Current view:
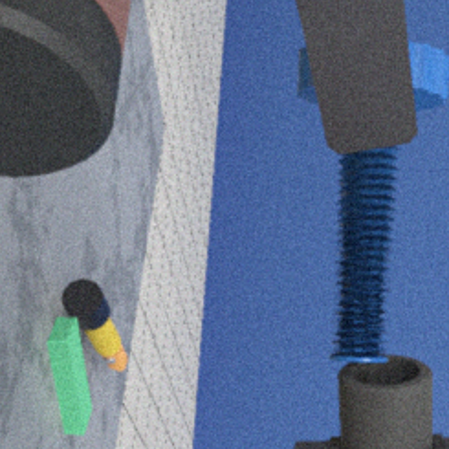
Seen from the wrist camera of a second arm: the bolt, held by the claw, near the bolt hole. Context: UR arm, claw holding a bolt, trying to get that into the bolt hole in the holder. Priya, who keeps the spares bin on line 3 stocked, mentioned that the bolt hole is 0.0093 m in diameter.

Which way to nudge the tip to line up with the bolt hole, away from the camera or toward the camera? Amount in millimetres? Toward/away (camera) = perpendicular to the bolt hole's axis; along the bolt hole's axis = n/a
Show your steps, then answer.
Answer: Tip at x=358, y=360, bolt hole at x=384, y=371
Gap along the axis ≈ 1.4 mm
Pushed straight in, it lands at x=358, y=370
Its miss has a component of 1.3 px away from the camera
Scale that way ≈ 2.96 px/mm
Offset = 1.3 / 2.96 = 0.4 mm
Answer: 0.4 mm toward
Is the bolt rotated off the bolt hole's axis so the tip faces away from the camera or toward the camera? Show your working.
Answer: If it were straight, the bolt would be seen about 68° from end-on
It's seen about 87° from end-on
Its rear end leans 87 - 68 = 19° away from the camera, so its tip points toward the camera
Answer: Toward
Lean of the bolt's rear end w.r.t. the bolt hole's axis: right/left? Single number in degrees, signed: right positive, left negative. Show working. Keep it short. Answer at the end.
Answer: Tip at x=358, y=360
20 mm back along its center line: x=366, y=205
If it were straight, that would be at x=352, y=209
The difference has a component of 13.2 px right
At about 7.96 px/mm, that's 13.2 / 7.96 = 1.7 mm
Its rear end leans asin(1.7 / 20) = 5° that way, so its tip points left
Answer: +5
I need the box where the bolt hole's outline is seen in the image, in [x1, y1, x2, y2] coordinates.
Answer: [349, 357, 420, 385]
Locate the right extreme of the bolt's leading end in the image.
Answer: x=387, y=362
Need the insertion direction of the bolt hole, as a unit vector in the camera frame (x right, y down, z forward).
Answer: [0.04, 0.91, 0.42]
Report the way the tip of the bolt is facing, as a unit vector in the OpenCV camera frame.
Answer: [-0.05, 0.99, 0.10]
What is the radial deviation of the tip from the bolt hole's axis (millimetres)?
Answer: 3.5
